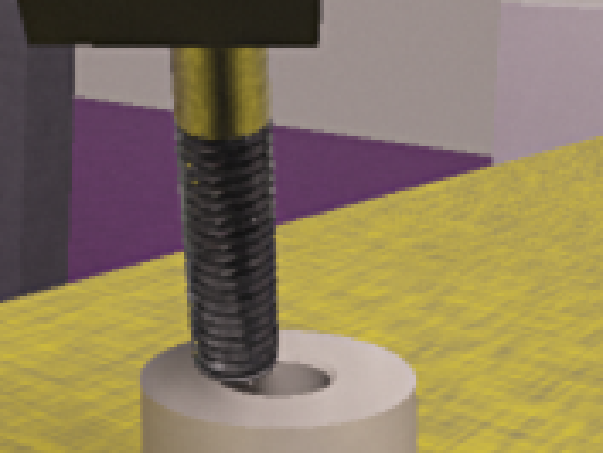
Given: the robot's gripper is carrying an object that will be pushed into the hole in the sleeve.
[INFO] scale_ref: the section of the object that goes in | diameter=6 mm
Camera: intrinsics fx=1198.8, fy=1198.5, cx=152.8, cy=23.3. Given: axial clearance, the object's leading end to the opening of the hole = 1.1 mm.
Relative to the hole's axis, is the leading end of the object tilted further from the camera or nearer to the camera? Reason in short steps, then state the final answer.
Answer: If it were straight, the object would be seen about 71° from end-on
It's seen about 50° from end-on
Its back end leans 71 - 50 = 21° nearer to the camera, so its leading end points further from the camera
So: further
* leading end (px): (235, 356)
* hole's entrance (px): (276, 373)
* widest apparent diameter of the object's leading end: 87 px
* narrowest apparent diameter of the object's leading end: 57 px
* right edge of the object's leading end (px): (279, 355)
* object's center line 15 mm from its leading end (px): (225, 161)
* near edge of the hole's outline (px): (277, 393)
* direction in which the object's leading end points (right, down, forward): [0.07, 0.91, 0.41]
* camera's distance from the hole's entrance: 8.3 cm
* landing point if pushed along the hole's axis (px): (236, 372)
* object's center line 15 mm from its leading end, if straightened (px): (229, 132)
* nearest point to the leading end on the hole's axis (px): (275, 357)
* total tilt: 21 degrees
